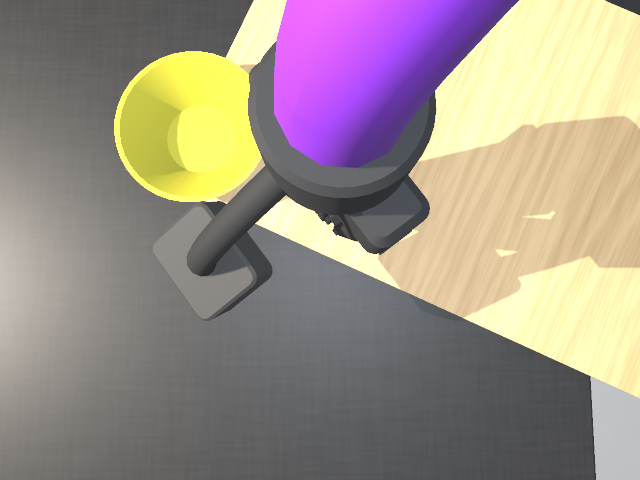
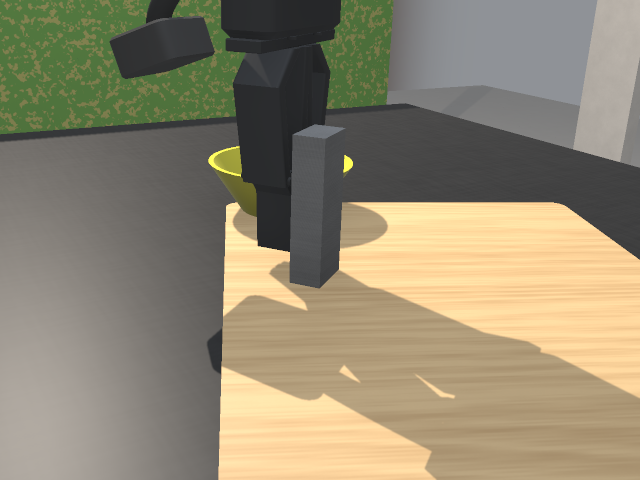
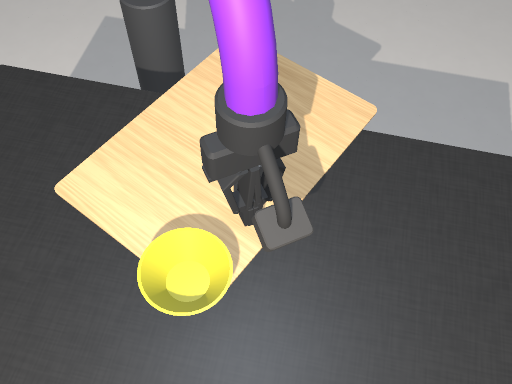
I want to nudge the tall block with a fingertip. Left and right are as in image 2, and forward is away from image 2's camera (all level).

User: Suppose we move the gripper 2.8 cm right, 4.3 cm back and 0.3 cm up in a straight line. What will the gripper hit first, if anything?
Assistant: The tall block
